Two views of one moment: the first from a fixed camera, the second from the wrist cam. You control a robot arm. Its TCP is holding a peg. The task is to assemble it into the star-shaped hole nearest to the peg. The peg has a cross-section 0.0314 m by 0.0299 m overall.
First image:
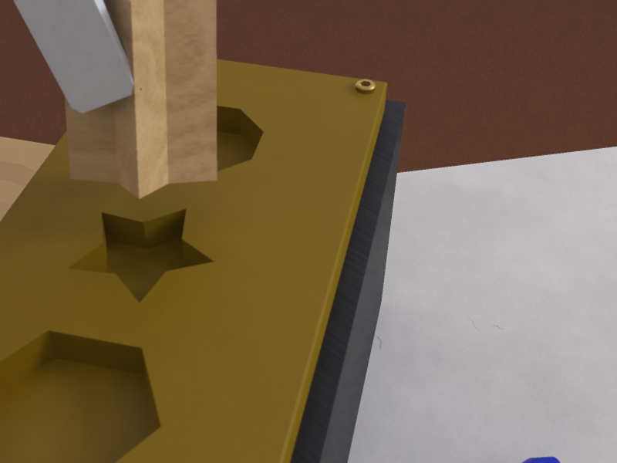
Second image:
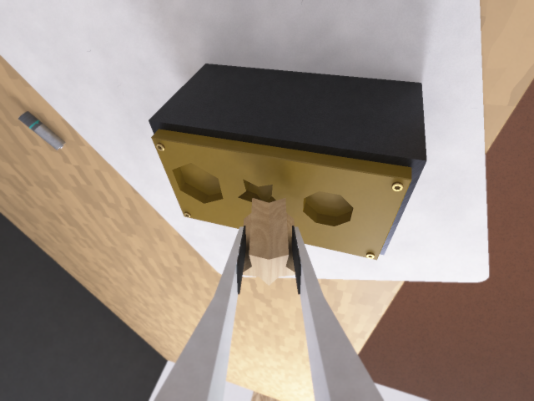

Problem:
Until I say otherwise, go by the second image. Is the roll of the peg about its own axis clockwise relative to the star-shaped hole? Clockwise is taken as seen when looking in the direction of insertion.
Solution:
yes
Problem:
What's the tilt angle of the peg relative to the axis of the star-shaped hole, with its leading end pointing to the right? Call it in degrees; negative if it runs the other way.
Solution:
-15
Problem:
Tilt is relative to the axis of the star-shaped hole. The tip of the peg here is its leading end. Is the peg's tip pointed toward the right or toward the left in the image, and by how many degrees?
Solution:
Toward the left, 15°
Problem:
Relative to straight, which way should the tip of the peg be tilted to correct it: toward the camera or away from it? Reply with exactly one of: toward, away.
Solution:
toward
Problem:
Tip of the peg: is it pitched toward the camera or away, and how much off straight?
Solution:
Away, 9°
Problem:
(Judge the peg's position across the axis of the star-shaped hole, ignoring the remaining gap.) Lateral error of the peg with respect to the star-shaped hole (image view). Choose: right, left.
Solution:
Right
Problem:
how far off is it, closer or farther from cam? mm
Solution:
closer, 5.0 mm
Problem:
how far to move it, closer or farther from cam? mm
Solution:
farther, 5.0 mm
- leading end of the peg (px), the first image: [146, 171]
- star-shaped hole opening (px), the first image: [142, 249]
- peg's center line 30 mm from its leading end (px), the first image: [141, 36]
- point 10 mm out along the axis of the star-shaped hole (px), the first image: [137, 214]
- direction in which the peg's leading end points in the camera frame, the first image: [-0.04, 0.91, 0.40]
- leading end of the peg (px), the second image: [268, 213]
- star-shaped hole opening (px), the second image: [259, 196]
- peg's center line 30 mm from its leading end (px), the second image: [268, 253]
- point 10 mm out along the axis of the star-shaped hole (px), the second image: [254, 207]
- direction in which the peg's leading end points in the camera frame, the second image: [0.00, -0.71, 0.71]
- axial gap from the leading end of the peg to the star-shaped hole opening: 13.3 mm
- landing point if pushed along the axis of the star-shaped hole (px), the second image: [274, 197]
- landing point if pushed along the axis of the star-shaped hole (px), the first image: [151, 217]
